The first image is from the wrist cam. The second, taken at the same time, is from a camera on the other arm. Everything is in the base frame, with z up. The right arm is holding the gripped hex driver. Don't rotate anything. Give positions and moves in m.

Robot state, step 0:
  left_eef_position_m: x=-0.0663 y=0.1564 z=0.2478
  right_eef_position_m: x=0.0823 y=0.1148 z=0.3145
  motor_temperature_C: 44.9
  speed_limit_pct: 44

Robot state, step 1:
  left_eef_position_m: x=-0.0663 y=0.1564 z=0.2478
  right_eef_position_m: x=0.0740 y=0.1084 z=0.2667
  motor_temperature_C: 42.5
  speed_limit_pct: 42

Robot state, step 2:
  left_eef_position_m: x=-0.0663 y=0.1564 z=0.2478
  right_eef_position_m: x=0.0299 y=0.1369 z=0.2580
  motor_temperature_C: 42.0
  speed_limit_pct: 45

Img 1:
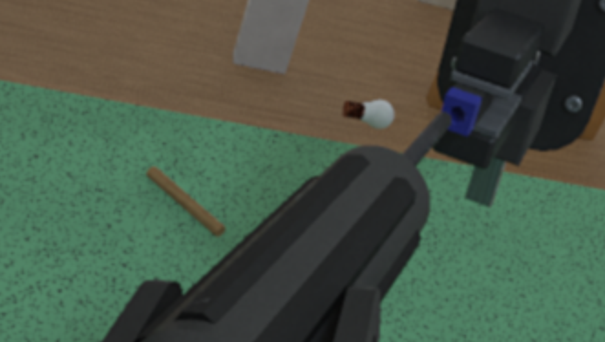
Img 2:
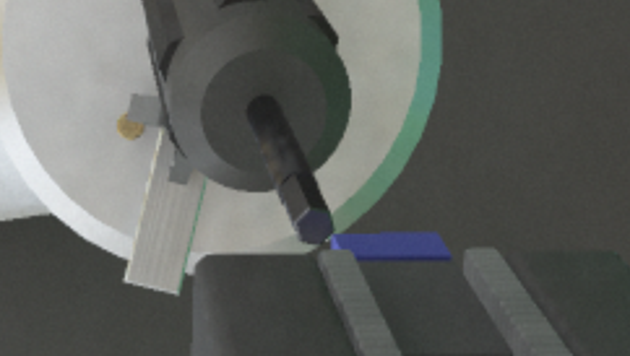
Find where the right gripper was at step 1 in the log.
x=0.0740 y=0.1084 z=0.2667
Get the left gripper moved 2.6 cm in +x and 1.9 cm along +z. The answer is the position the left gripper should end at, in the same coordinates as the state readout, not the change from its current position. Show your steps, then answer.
Now at x=-0.0663 y=0.1564 z=0.2478
Move by x=0.0260 y=0.0000 z=0.0190
x: -0.0663 + 0.0260 = -0.0403
y: 0.1564 + 0.0000 = 0.1564
z: 0.2478 + 0.0190 = 0.2668
Answer: x=-0.0403 y=0.1564 z=0.2668
